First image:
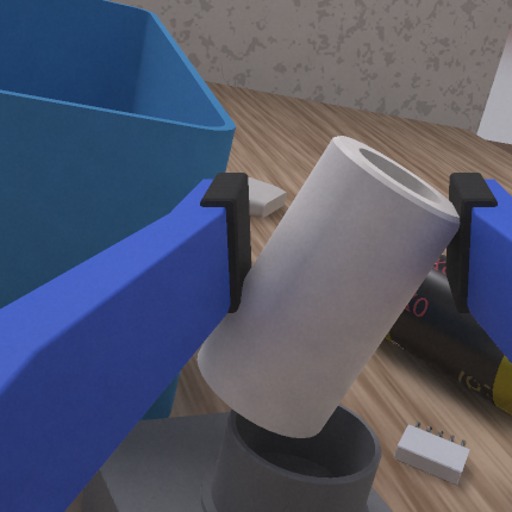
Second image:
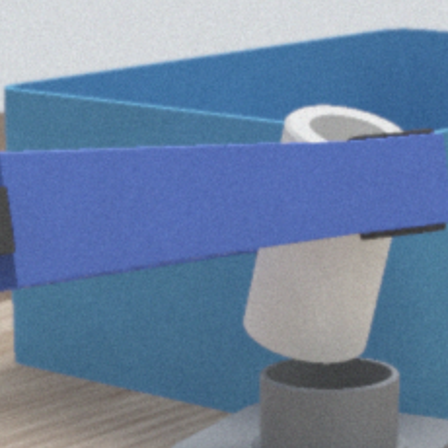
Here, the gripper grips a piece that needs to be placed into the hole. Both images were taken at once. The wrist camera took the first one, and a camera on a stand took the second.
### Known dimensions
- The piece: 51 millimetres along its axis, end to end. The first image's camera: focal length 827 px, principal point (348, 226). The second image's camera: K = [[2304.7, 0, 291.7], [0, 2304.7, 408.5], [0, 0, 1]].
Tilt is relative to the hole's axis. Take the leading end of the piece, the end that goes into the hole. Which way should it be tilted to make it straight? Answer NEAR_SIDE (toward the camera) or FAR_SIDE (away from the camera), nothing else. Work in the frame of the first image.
FAR_SIDE
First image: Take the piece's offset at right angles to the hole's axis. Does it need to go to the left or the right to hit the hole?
right
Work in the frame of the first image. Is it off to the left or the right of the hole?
left
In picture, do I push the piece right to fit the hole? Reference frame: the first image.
Yes
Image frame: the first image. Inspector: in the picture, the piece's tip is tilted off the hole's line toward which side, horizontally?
Left
